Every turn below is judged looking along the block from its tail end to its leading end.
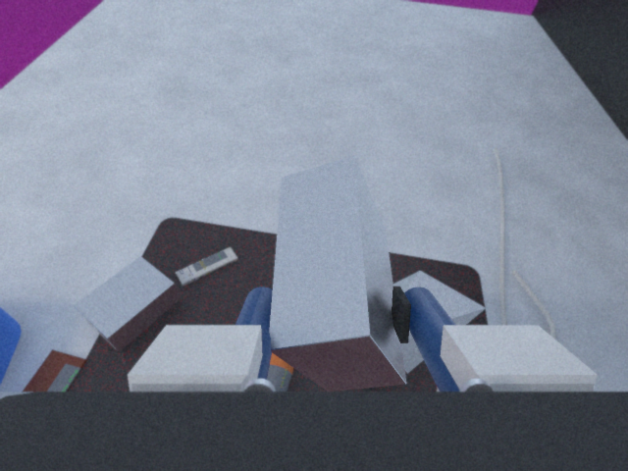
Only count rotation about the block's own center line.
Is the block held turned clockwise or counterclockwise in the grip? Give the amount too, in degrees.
22° counterclockwise

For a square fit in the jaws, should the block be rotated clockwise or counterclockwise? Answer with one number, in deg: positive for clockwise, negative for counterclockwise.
22
